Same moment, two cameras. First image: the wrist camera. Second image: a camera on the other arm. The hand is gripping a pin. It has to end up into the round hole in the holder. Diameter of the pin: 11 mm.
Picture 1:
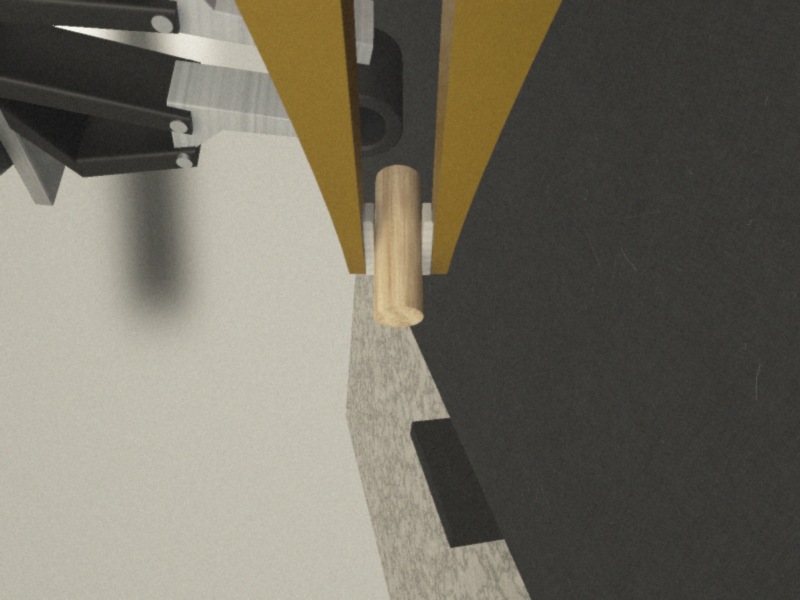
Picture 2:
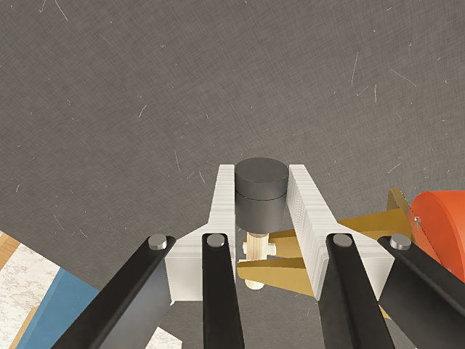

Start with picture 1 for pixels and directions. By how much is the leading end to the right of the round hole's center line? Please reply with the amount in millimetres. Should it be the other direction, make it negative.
10
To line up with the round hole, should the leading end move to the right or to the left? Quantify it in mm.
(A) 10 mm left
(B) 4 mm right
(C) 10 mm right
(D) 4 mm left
A
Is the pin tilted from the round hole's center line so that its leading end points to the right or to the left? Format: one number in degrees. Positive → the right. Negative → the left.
0
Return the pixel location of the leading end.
[397, 179]
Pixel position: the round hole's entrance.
[359, 129]
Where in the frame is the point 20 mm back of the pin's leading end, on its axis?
[398, 248]
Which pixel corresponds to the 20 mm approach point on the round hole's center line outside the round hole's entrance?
[357, 191]
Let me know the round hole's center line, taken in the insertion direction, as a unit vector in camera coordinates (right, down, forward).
[0.00, -0.89, 0.46]
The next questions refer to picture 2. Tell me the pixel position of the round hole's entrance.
[258, 218]
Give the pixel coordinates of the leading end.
[258, 230]
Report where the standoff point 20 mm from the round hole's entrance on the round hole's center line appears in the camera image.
[257, 251]
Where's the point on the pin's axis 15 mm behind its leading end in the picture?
[256, 252]
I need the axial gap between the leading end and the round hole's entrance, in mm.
15
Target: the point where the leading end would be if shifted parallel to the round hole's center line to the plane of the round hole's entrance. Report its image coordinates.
[259, 205]
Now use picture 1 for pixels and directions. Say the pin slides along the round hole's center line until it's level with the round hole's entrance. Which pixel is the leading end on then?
[397, 132]
